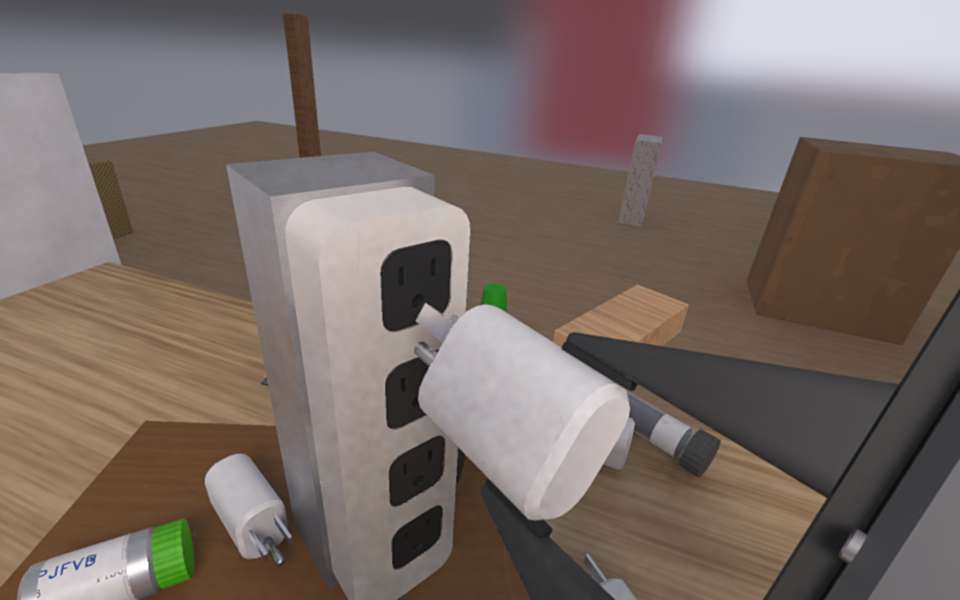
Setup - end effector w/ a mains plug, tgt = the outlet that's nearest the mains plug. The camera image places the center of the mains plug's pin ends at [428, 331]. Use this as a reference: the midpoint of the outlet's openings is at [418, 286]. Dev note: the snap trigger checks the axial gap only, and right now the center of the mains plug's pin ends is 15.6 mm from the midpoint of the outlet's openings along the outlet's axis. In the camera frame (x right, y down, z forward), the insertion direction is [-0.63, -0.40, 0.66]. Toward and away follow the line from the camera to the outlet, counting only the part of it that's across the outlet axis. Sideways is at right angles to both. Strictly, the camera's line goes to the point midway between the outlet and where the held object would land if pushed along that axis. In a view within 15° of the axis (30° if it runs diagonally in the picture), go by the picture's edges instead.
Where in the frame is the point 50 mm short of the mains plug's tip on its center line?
[540, 422]

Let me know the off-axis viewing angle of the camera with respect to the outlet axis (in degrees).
41.8 deg

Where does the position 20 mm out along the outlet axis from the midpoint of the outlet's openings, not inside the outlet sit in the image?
[453, 310]

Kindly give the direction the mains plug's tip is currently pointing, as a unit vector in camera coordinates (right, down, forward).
[-0.62, -0.41, 0.67]

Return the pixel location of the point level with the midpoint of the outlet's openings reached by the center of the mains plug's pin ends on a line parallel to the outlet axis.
[401, 311]

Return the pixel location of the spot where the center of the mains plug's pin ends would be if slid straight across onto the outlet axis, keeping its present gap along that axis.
[445, 305]

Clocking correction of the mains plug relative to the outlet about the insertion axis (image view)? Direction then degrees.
CCW 33.7 deg

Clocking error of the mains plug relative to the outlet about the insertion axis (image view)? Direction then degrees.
CW 33.7 deg

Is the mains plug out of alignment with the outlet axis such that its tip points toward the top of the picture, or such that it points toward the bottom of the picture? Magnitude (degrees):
Up, 0.8 deg

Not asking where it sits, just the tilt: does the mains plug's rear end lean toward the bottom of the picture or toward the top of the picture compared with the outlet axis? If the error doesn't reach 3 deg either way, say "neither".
neither

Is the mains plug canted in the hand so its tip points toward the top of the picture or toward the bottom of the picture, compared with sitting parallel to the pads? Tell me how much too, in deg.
Up, 0.6 deg

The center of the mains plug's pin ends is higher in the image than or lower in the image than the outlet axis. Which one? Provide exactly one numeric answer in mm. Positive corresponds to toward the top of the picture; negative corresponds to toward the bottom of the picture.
-10.0
